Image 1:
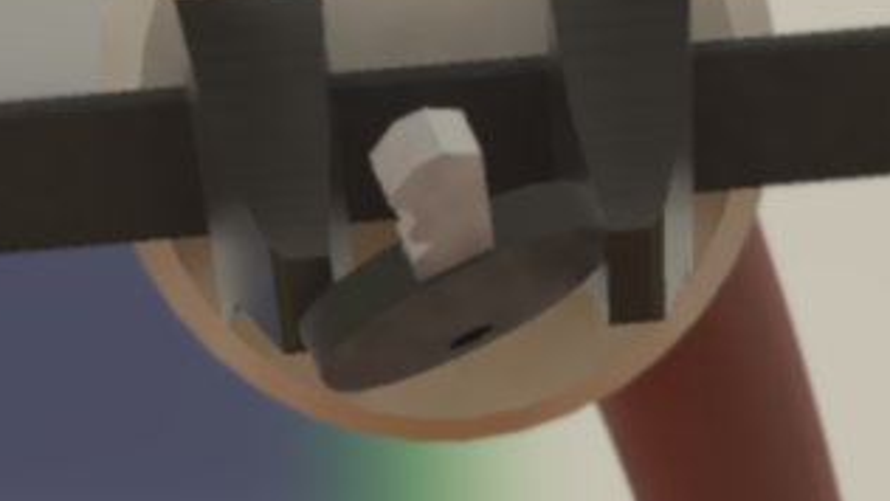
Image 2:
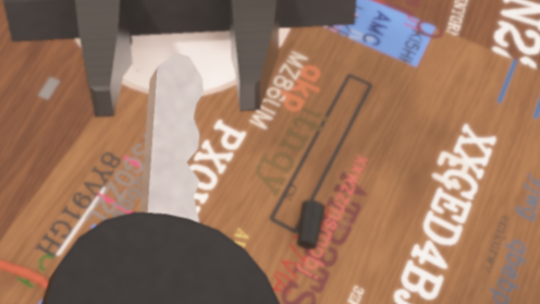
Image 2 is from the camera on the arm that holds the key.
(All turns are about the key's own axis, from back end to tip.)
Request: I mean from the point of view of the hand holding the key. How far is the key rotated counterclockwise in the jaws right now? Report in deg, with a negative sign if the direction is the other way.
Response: -20
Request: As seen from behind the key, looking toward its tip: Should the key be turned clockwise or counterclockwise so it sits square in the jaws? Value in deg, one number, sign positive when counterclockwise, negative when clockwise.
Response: +20
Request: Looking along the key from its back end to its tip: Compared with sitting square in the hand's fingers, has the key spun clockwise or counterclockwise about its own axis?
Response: Clockwise
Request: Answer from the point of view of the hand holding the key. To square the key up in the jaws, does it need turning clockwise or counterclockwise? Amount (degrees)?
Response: 20° counterclockwise
